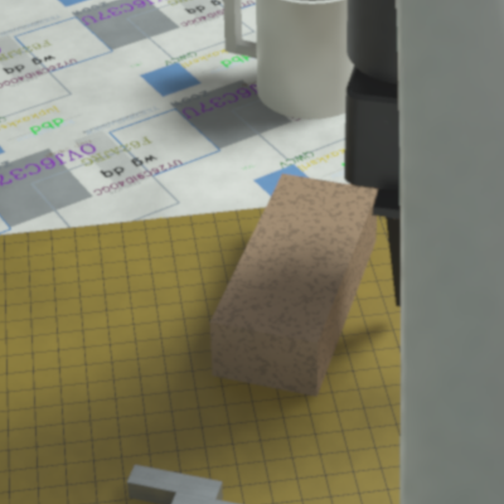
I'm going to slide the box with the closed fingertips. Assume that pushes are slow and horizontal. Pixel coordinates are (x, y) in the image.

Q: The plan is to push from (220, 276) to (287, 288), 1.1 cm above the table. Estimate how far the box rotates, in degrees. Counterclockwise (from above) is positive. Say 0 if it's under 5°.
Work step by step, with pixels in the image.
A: In the image, it goes mostly right.
The center of mass is at (298, 278). Projected to the push's height, it's at (298, 290).
The push's line passes through the center of mass.
Pushing right, through the center of mass, slides it with almost no turn.
Answer: 0
